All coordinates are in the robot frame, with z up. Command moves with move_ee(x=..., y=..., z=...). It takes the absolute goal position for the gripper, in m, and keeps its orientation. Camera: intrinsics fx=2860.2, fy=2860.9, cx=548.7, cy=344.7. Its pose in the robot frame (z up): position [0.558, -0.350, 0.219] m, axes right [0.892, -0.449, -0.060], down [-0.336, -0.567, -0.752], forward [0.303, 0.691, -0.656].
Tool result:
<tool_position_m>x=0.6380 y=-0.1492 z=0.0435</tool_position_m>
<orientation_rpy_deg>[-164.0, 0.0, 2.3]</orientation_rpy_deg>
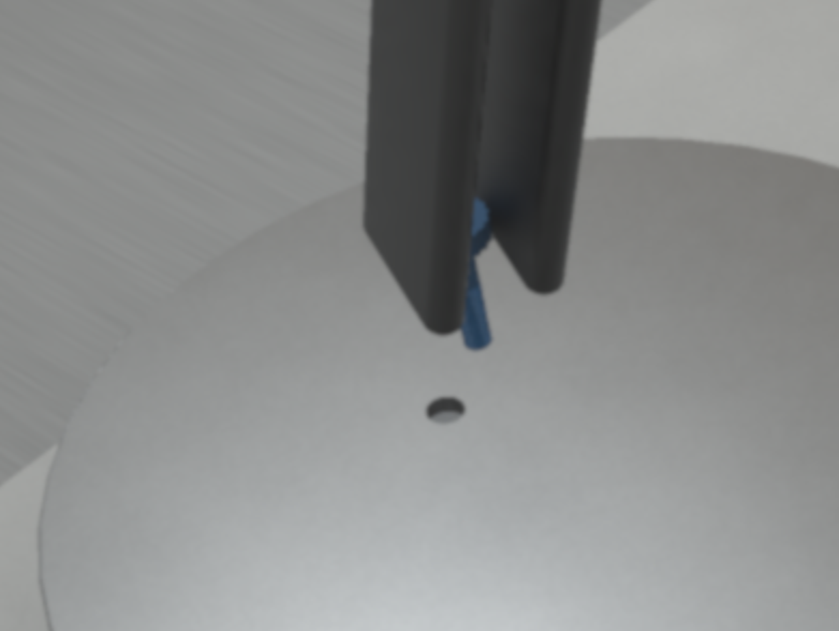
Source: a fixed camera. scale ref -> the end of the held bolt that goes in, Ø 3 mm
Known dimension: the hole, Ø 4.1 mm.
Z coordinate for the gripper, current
0.0435
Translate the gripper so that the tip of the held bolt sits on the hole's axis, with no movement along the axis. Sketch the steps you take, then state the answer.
Now at x=0.6380 y=-0.1492 z=0.0435
Move by x=-0.0040 y=0.0008 z=0.0000
x: 0.6380 - 0.0040 = 0.6340
y: -0.1492 + 0.0008 = -0.1484
z: 0.0435 + 0.0000 = 0.0435
Answer: move_ee(x=0.6340, y=-0.1484, z=0.0435)
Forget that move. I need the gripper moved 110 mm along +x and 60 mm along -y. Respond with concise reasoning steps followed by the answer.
Now at x=0.6380 y=-0.1492 z=0.0435
Move by x=0.1100 y=-0.0600 z=0.0000
x: 0.6380 + 0.1100 = 0.7480
y: -0.1492 - 0.0600 = -0.2092
z: 0.0435 + 0.0000 = 0.0435
Answer: move_ee(x=0.7480, y=-0.2092, z=0.0435)
